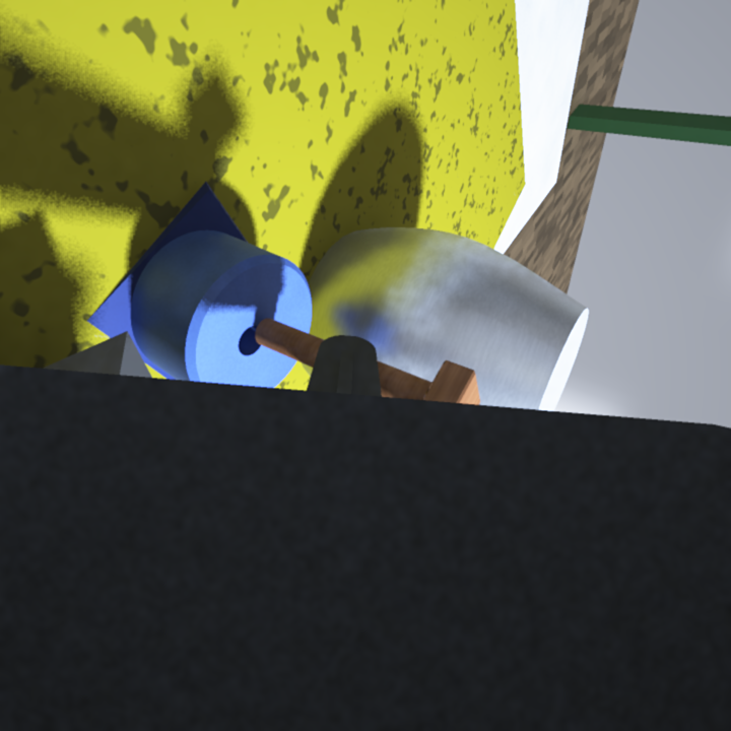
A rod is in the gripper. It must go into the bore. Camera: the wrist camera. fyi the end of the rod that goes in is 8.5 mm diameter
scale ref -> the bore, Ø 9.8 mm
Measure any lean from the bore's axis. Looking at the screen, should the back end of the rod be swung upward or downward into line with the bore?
downward

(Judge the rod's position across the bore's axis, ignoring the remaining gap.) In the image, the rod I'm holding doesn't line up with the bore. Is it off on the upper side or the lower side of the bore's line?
upper

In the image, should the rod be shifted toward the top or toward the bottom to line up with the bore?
Toward the bottom

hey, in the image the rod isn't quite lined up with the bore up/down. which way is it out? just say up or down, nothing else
up

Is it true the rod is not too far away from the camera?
No

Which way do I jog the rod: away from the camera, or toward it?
toward

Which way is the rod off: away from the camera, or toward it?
away
